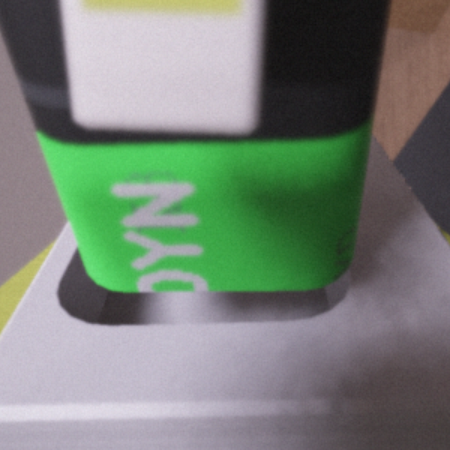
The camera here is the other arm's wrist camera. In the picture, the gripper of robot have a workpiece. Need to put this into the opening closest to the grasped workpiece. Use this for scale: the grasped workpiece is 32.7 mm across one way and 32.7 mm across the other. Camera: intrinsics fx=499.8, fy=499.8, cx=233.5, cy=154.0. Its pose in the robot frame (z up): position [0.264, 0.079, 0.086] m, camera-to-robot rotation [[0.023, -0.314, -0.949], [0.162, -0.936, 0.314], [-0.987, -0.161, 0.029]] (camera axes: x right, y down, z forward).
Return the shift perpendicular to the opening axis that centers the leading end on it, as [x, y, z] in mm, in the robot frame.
[-1.2, 0.5, 2.4]

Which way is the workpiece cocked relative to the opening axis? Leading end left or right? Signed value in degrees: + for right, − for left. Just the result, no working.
+1.8

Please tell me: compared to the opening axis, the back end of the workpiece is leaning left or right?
left

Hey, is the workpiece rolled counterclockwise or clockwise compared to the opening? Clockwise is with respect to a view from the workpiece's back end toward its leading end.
clockwise

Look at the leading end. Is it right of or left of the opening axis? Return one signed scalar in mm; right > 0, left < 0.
+2.2

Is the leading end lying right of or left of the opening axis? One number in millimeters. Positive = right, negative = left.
+2.2

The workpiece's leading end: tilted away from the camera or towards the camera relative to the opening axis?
away

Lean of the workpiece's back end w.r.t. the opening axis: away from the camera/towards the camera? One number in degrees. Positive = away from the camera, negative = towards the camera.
-14.9

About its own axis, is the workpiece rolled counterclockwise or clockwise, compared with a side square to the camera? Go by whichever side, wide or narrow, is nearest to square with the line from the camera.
clockwise

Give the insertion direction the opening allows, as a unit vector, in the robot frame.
[-0.66, -0.73, -0.17]

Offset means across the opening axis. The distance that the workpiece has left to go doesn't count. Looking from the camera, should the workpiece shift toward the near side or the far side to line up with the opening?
Far side

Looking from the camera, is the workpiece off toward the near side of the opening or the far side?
Near side

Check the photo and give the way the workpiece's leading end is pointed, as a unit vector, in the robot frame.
[-0.83, -0.53, -0.16]

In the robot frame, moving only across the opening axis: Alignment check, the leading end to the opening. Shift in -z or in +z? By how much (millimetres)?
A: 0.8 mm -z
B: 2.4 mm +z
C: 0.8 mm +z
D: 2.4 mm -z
B
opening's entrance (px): (208, 233)
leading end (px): (221, 192)
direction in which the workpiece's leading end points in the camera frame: [0.05, 0.78, 0.62]
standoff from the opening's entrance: 7.4 mm
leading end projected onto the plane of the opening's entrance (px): (224, 238)
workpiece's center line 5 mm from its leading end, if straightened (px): (219, 159)
